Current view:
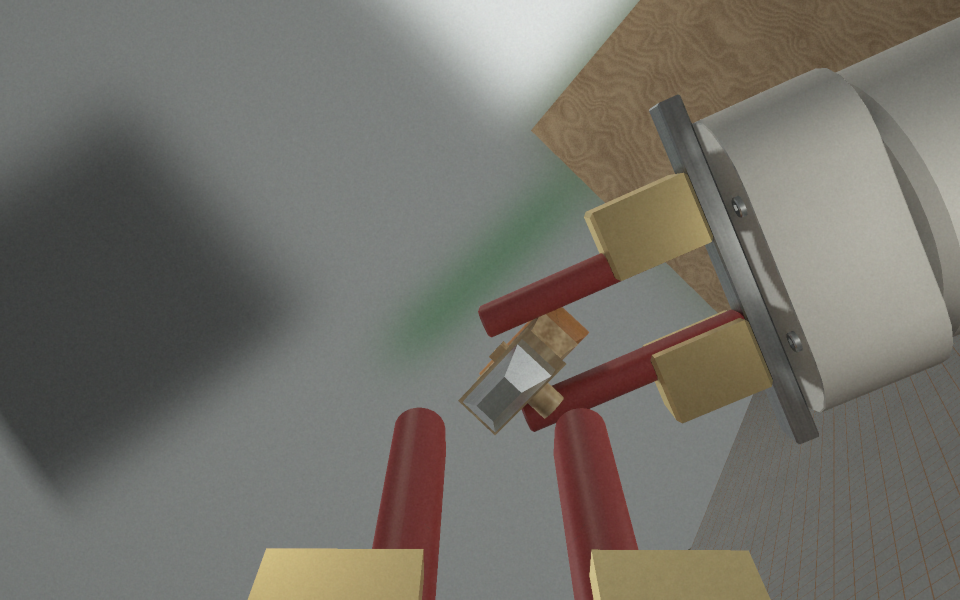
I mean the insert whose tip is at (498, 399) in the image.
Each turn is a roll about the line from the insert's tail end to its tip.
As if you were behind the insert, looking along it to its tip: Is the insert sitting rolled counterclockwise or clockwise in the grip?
clockwise
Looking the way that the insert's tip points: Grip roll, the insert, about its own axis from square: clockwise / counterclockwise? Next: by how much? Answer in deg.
clockwise, 24 deg
